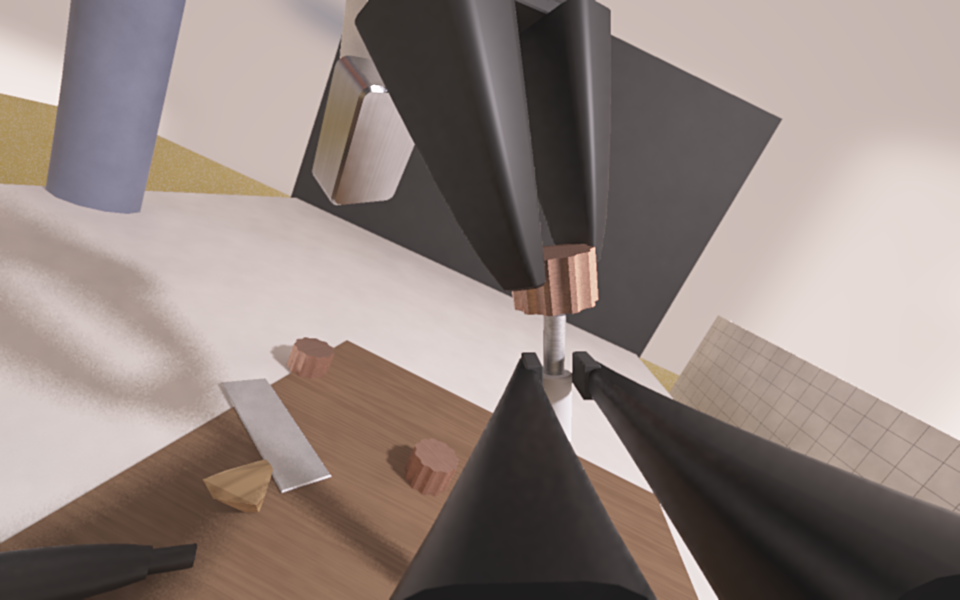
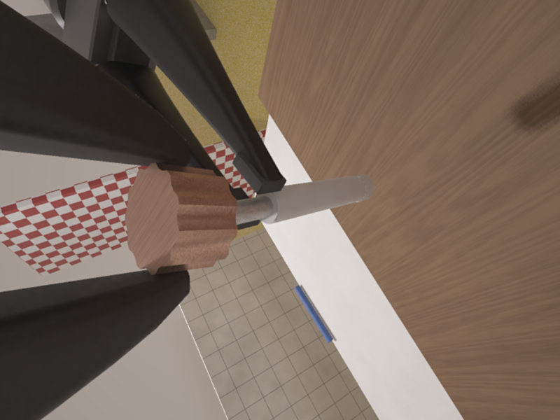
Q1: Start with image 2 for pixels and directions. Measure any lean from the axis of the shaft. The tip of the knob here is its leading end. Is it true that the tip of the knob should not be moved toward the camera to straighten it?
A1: No

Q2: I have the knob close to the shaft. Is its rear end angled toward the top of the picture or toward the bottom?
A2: Top

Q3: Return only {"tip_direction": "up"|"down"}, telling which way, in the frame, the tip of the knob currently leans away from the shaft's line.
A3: {"tip_direction": "down"}

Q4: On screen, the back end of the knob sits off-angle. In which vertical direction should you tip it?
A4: Down
